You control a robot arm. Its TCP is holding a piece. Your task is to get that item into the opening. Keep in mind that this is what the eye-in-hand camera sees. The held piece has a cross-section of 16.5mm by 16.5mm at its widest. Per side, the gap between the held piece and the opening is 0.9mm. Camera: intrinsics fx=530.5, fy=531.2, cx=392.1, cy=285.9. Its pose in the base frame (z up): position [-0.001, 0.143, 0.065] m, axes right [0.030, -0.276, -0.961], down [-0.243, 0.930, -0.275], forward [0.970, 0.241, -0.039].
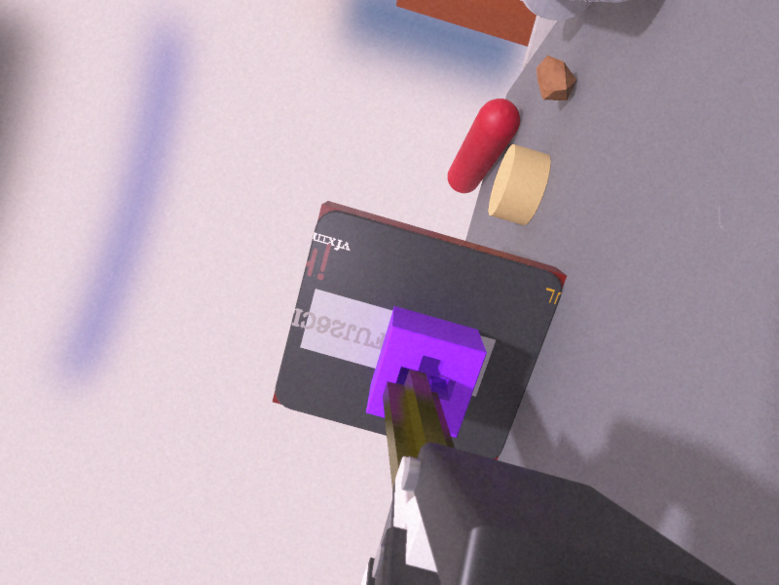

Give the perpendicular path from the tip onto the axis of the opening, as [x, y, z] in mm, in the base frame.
[0.0, -2.8, -4.3]

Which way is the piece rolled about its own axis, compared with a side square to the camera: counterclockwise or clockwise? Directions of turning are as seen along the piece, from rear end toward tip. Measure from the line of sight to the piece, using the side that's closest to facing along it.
Clockwise

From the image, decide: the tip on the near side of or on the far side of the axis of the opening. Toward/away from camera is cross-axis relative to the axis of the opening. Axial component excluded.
Far side

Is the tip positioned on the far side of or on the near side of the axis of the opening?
Far side

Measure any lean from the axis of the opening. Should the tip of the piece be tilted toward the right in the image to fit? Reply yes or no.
yes

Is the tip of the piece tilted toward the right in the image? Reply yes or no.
no

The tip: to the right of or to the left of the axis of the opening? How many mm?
Left, 5.0 mm

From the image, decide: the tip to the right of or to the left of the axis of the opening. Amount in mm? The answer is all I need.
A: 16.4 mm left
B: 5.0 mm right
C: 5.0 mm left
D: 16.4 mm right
C

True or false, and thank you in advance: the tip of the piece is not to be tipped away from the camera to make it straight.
False

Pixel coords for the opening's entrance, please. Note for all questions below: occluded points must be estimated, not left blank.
(425, 383)

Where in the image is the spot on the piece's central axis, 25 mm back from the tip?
(419, 440)

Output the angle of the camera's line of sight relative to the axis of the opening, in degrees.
24.5°

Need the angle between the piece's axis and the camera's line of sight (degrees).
29.3°

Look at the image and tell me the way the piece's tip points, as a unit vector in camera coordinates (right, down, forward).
[-0.07, -0.30, 0.95]

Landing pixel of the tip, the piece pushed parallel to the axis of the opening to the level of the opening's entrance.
(410, 387)
